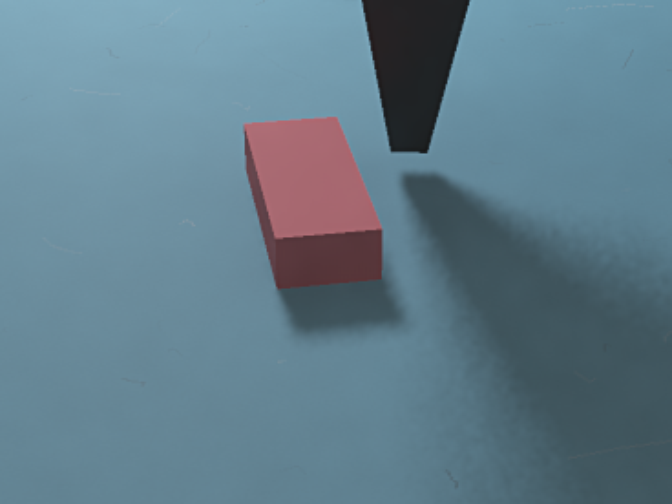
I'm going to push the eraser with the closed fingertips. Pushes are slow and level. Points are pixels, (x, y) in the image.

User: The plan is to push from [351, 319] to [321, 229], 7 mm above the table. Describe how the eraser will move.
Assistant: It slides along with almost no turn.
